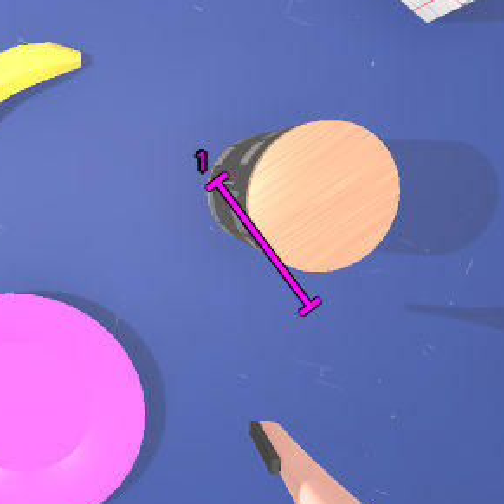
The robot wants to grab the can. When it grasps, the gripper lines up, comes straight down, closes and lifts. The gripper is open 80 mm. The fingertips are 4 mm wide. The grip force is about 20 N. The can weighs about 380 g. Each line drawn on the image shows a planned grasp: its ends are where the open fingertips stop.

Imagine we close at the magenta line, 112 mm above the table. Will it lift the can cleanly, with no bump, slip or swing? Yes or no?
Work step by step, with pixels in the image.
Open fingertips: (216, 181) and (310, 306)
Way in: clear.
Between the pads: nothing. They close 2 mm short of it.
Answer: No
